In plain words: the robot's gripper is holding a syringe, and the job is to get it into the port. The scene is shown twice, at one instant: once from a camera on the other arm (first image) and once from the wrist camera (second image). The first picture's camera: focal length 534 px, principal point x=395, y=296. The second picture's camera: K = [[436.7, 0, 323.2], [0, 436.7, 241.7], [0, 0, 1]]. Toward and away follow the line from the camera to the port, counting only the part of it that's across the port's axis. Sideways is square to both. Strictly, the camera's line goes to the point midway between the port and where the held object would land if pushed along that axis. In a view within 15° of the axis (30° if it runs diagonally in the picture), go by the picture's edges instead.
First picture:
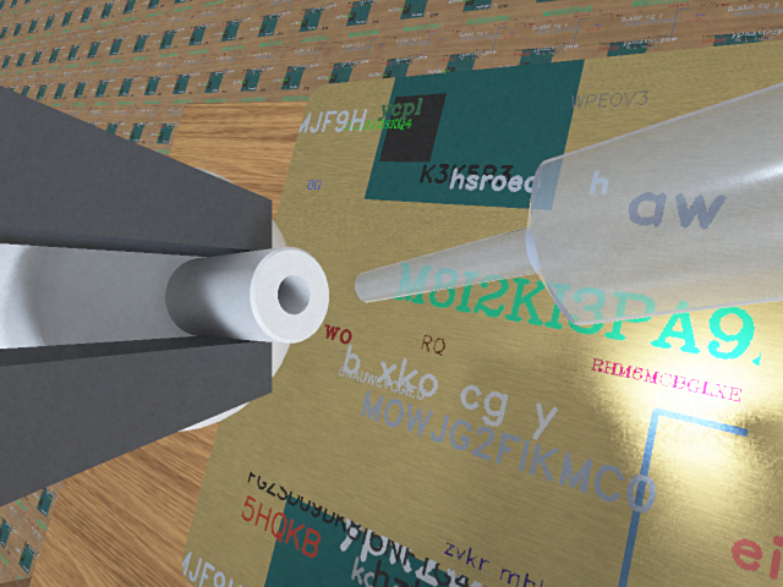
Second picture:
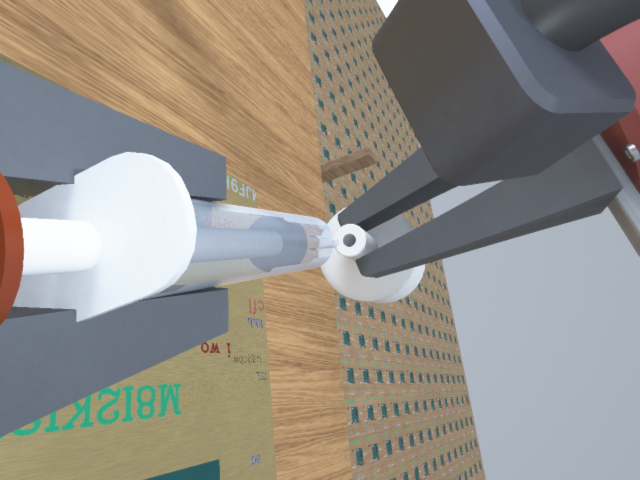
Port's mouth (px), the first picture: x=294, y=294
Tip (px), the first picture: x=365, y=287
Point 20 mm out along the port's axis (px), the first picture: x=421, y=291
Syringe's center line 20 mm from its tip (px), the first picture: x=525, y=251
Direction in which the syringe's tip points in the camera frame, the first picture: [-0.77, 0.15, 0.62]
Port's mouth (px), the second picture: x=349, y=240
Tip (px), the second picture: x=334, y=242
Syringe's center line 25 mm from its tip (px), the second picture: x=307, y=242
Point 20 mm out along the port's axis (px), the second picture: x=332, y=229
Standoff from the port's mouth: 8.7 mm
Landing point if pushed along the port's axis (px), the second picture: x=341, y=246
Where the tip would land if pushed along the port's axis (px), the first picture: x=316, y=289

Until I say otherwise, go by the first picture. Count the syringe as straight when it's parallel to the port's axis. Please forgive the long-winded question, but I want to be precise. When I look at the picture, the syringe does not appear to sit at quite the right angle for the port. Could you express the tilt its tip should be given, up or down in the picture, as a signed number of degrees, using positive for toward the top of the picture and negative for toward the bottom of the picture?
+8°

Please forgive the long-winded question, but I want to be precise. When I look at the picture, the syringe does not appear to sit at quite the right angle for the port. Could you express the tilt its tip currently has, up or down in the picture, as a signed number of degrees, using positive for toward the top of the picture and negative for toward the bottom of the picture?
-8°

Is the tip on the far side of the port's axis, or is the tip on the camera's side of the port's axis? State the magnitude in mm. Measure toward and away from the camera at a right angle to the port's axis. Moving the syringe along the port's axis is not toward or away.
3.5 mm to the far side

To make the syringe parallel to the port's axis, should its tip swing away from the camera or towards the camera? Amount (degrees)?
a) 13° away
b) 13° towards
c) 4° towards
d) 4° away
d

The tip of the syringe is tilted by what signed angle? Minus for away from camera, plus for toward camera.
+4°

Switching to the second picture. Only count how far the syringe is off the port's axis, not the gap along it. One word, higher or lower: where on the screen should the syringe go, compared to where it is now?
higher

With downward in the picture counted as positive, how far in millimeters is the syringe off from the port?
+3.3 mm

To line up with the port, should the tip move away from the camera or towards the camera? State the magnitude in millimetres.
1.5 mm towards

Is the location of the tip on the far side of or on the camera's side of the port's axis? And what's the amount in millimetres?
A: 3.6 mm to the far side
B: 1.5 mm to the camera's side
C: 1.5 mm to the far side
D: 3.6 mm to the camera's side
C
